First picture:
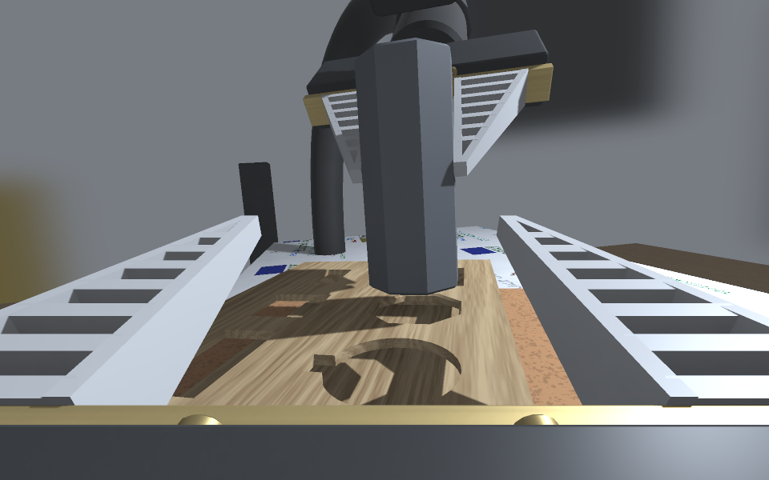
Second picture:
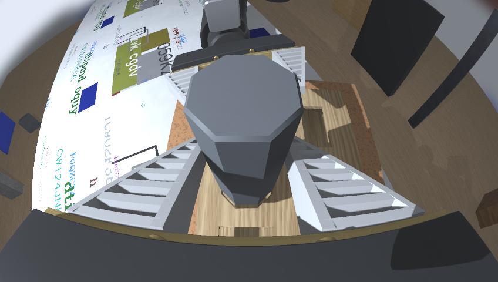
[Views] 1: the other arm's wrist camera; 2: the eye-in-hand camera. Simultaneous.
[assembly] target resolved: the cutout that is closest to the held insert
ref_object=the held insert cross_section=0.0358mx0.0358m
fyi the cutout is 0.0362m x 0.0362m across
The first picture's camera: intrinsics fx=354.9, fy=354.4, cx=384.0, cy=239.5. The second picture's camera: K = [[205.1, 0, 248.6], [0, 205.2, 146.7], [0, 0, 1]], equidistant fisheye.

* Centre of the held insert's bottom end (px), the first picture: (414, 283)
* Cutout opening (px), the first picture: (415, 306)
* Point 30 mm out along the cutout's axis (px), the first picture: (412, 237)
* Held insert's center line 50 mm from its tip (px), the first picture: (408, 163)
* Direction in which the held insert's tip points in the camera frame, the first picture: [0.06, 0.99, 0.14]
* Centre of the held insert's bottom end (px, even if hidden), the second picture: (246, 179)
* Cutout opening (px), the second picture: (247, 183)
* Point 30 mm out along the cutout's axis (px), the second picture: (246, 169)
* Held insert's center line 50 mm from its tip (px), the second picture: (245, 147)
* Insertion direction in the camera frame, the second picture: [0.00, 0.45, 0.89]
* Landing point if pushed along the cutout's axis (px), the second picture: (247, 183)
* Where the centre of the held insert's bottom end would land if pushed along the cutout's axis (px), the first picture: (415, 306)
